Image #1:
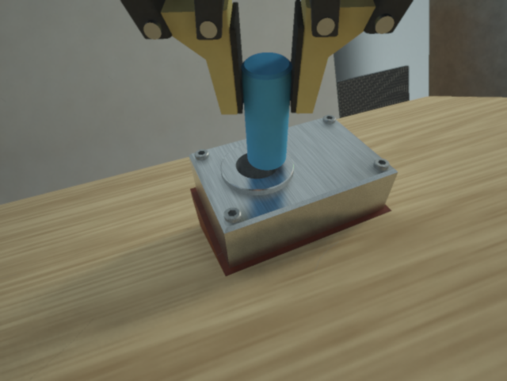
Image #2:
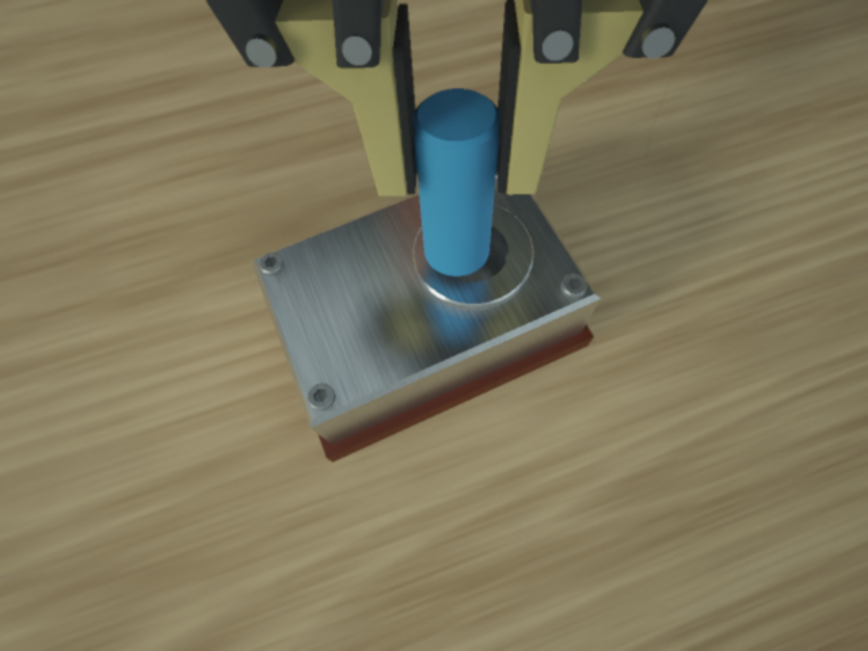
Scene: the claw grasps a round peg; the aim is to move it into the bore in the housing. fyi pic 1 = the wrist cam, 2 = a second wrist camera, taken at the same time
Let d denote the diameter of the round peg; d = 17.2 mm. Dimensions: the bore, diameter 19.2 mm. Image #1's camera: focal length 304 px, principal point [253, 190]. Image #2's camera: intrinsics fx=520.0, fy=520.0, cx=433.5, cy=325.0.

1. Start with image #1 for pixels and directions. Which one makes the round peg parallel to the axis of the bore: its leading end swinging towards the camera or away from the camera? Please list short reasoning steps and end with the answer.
If it were straight, the round peg would be seen about 52° from end-on
It's seen about 45° from end-on
Its back end leans 52 - 45 = 7° towards the camera, so its leading end points away from the camera
Final answer: Towards
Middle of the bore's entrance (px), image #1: [257, 164]
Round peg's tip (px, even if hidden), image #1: [266, 157]
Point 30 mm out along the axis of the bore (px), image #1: [255, 103]
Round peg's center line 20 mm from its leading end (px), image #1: [266, 121]
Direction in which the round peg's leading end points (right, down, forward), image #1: [0.04, 0.63, 0.77]
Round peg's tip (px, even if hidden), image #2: [456, 251]
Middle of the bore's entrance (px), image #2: [472, 250]
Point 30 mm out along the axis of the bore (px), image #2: [476, 179]
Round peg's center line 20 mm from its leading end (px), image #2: [456, 199]
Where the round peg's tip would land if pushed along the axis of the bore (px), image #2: [456, 256]
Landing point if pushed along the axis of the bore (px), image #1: [266, 162]
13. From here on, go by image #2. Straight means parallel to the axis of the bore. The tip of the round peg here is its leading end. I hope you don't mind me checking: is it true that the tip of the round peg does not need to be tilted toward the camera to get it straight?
Yes
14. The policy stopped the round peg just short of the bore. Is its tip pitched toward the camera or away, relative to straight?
Its tip is pitched toward the camera.
